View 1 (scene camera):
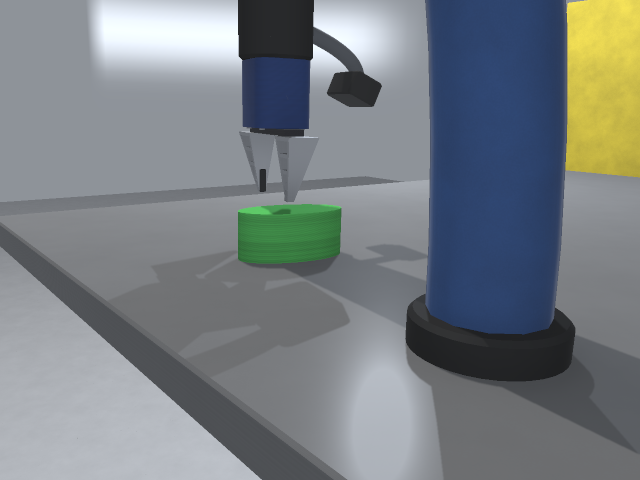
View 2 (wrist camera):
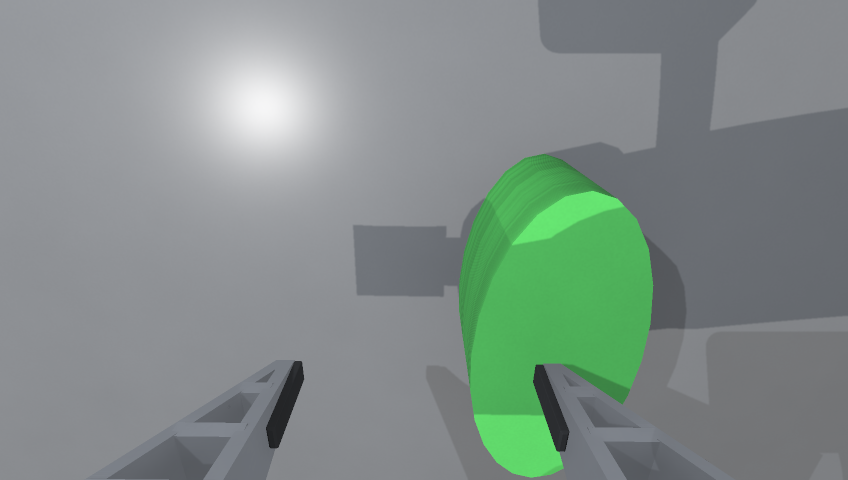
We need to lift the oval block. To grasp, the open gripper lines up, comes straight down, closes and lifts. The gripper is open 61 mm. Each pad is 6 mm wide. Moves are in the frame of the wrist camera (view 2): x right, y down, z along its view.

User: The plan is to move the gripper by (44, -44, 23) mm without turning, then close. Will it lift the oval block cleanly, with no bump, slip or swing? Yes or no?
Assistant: Yes

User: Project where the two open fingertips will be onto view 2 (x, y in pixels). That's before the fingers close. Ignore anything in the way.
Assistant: (461, 208) and (651, 211)

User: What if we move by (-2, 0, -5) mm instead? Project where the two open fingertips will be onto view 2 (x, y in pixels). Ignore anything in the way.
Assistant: (288, 376) and (530, 379)

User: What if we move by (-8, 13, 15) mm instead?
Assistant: (291, 399) and (494, 401)
